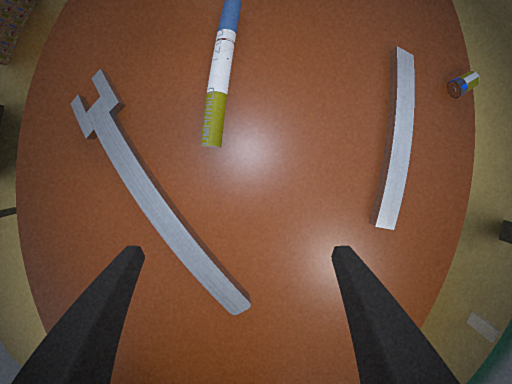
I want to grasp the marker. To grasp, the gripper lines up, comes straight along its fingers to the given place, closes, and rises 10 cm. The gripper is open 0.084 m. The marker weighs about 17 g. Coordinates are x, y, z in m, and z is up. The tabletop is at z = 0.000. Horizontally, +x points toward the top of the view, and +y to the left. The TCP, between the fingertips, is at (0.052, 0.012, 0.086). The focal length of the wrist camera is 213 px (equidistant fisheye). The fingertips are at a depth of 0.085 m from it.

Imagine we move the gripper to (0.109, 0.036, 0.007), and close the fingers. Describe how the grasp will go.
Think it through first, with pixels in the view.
Open fingertips: (161, 143) and (266, 139)
Their height above the table: 0.007 m
Way in: clear.
The fingers overlap it by 0.010 m from their tips.
Width at the pads: 0.016 m
Once gripped, the pads press on it head-on.
Weight: about 17 g
Center of mass: (221, 62)
The pads can hold that.
Answer: It's held firmly, and lifts cleanly.

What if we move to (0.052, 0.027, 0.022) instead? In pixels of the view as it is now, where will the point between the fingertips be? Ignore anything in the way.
(220, 219)

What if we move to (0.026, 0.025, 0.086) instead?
(207, 304)
